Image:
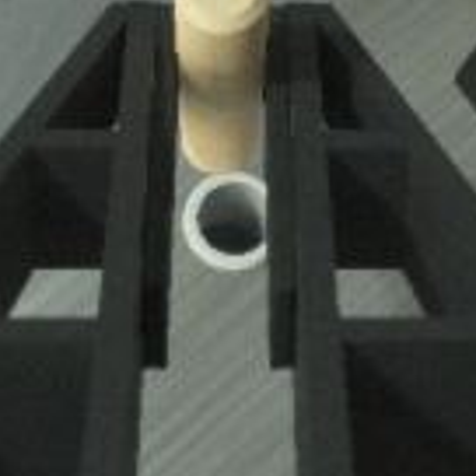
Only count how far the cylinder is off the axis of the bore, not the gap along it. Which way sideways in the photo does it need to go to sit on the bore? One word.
right
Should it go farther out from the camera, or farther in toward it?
Farther in toward the camera, 1 mm.
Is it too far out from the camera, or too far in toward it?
Too far out from the camera, 1 mm.
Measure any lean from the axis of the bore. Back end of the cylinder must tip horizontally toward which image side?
Right
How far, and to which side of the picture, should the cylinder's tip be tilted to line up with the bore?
3° to the left
